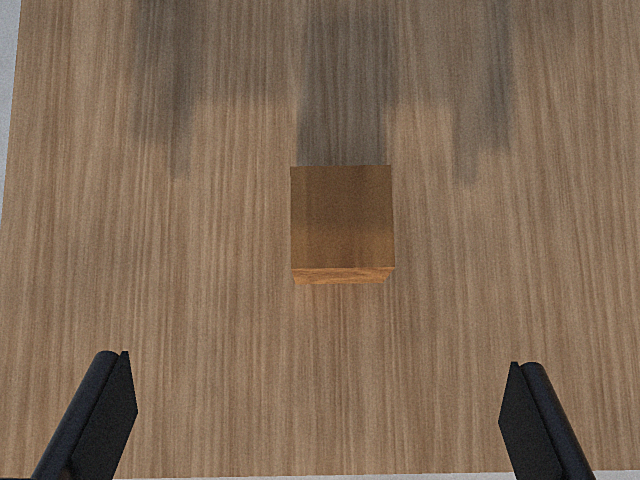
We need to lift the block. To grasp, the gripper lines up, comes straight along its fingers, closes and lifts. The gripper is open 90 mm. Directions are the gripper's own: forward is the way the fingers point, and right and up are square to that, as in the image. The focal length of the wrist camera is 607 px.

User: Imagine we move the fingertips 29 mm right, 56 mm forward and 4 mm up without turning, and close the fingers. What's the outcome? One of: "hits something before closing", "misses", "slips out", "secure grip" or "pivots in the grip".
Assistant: secure grip

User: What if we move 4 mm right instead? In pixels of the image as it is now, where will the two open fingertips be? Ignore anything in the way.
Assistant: (150, 382) and (520, 392)

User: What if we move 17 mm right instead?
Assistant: (205, 383) and (575, 394)
